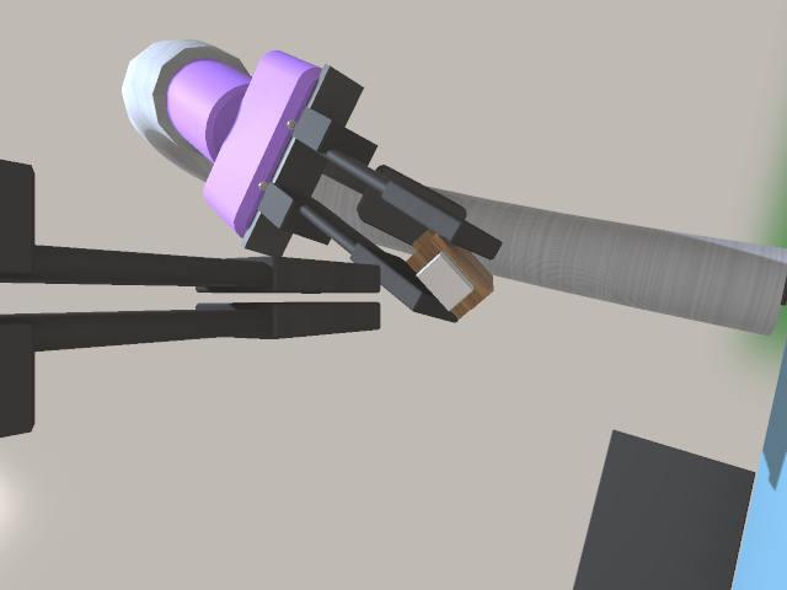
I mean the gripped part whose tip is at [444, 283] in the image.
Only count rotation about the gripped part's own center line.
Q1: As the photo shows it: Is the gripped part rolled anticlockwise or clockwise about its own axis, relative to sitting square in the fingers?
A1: Clockwise
